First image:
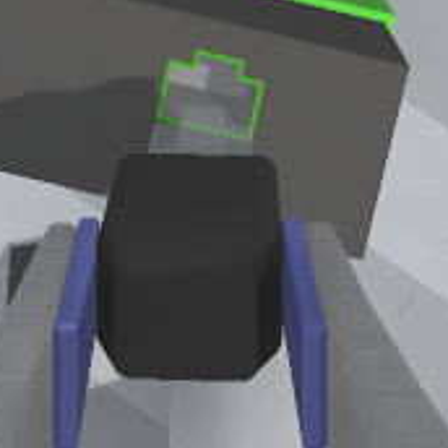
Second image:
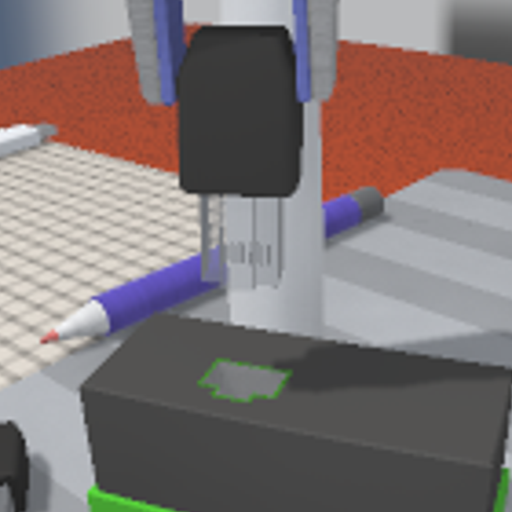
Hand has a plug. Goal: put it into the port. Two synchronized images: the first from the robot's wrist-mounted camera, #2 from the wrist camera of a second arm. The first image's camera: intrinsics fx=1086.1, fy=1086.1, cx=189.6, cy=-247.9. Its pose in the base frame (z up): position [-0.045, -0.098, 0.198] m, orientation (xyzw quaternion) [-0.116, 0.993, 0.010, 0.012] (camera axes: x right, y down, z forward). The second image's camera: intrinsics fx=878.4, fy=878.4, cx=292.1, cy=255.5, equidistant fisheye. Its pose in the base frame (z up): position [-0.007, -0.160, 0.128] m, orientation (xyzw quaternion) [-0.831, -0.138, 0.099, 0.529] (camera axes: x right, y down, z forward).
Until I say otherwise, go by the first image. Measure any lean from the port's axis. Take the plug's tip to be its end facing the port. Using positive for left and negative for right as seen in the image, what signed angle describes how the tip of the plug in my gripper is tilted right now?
-2°
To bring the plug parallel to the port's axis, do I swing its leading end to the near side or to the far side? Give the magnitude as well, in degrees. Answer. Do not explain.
far side, 1 degree
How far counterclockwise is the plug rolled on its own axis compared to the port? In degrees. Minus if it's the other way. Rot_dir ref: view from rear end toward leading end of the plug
13
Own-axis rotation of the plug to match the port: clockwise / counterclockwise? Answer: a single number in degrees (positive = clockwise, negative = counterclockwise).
13
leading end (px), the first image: (203, 150)
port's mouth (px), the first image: (209, 100)
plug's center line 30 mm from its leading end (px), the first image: (189, 282)
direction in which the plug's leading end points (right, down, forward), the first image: [0.05, -0.04, 1.00]
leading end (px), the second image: (243, 275)
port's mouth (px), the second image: (244, 378)
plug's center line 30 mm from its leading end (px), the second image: (241, 83)
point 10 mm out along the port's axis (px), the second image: (242, 325)
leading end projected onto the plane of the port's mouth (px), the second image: (248, 380)
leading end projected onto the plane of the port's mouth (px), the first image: (204, 97)
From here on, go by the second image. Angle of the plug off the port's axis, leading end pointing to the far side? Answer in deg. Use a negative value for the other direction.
-1
